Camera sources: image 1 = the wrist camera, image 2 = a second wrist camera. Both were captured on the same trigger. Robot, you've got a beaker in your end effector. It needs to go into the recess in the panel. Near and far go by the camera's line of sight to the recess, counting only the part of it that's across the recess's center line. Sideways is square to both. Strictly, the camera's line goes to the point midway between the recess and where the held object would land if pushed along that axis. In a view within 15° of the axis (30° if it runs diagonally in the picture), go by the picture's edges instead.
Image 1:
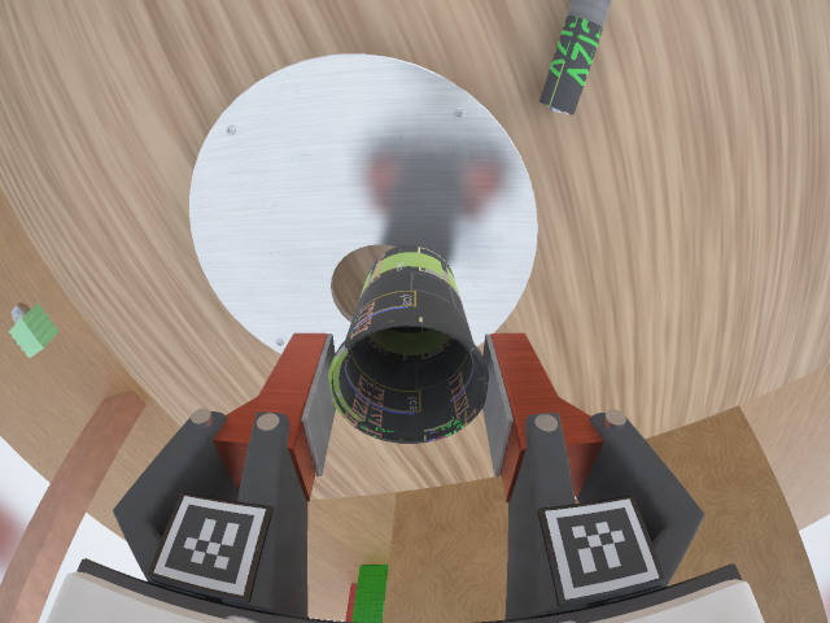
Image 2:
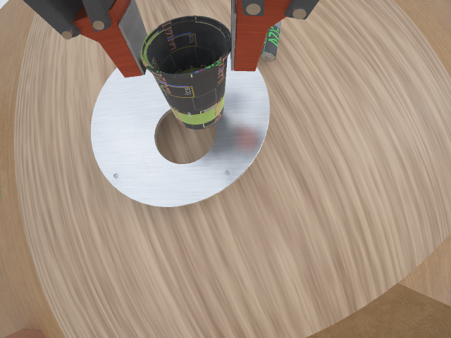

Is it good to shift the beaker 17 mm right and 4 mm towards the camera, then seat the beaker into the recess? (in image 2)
No. That move goes the wrong way. Swing the beaker's tail end 6 degrees left and 3 degrees towards the camera, pivoting on its leading end. Shift the beaker 17 mm left and 4 mm towards the camera. Then slide it straight in.
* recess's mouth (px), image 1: (383, 293)
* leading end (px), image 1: (410, 286)
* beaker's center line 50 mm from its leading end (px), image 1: (408, 370)
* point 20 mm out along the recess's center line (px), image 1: (376, 321)
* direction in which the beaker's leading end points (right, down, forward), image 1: [0.00, -0.50, 0.86]
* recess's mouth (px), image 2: (184, 132)
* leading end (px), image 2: (198, 107)
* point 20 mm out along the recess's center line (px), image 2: (176, 122)
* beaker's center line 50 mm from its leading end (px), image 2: (187, 53)
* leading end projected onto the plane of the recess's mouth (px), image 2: (202, 115)
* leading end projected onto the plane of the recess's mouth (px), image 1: (413, 267)
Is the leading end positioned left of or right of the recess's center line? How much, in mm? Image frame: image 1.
right, 10 mm
